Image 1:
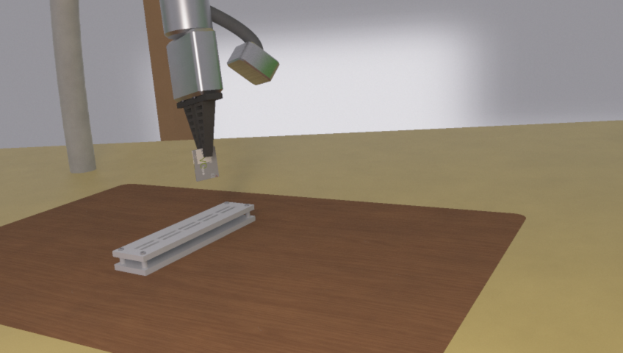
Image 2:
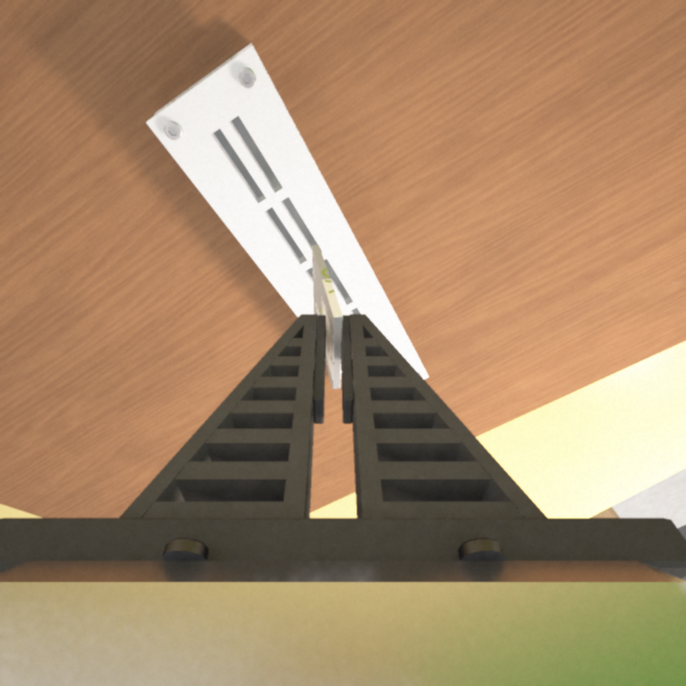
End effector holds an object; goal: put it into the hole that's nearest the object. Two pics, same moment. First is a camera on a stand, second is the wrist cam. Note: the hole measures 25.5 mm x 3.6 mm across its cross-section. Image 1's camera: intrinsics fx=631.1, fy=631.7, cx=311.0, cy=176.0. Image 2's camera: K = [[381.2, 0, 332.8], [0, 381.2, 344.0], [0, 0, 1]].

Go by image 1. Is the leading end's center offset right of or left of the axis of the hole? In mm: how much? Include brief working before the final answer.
Leading end at (207, 178), hole at (211, 217)
Gap along the axis ≈ 40.8 mm
Pushed straight in, it lands at (212, 217)
Its miss has a component of 0.7 px right
Scale that way ≈ 0.99 px/mm
Offset = 0.7 / 0.99 = 0.7 mm
Answer: 0.7 mm right

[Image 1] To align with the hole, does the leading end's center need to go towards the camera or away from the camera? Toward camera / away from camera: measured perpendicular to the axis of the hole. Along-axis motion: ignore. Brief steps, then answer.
Image 1: leading end at (207, 178), hole at (211, 217)
Image 2: leading end at (316, 281), hole at (302, 228)
Let g be the gap along the axis, d the offset away from image 1's camera, and s the offset to the right in image 1
s ≈ 0.8 mm
In image 1 it looks 39.3 mm out along the axis: 0.96 g + 0.28 d = 39.3
In image 2 it looks -0.2 mm across the axis (right is positive): -0.85 d + 0.53 s = -0.2
Solving: g = 40.7 mm, d = 0.7 mm
Answer: towards

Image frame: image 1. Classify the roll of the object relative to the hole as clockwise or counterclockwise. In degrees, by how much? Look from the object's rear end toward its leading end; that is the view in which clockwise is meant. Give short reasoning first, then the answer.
Across its leading end, its midline runs from (196, 181) to (218, 176)
Matched to the hole, that would run from (200, 182) to (215, 175)
So it's rolled about 28° clockwise
Answer: 28° clockwise

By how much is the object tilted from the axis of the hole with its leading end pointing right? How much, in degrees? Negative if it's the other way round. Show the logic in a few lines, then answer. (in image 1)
Leading end at (207, 178)
20 mm back along its center line: (205, 159)
If it were straight, that would be at (205, 159)
The difference has a component of 0.7 px left
At about 1.01 px/mm, that's 0.7 / 1.01 = 0.7 mm
Its rear end leans asin(0.7 / 20) = 2° that way, so its leading end points right
Answer: 2

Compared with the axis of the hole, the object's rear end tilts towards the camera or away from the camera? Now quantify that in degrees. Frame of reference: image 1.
2° towards

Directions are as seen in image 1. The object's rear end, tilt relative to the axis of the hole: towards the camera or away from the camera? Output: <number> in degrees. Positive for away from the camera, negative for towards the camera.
-2
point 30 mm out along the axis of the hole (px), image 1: (208, 189)
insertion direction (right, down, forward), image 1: [0.07, 0.97, 0.23]
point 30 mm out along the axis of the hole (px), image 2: (312, 266)
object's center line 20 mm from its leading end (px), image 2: (328, 324)
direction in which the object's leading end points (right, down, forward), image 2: [-0.19, -0.67, 0.72]
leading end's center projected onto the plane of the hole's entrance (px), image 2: (301, 225)
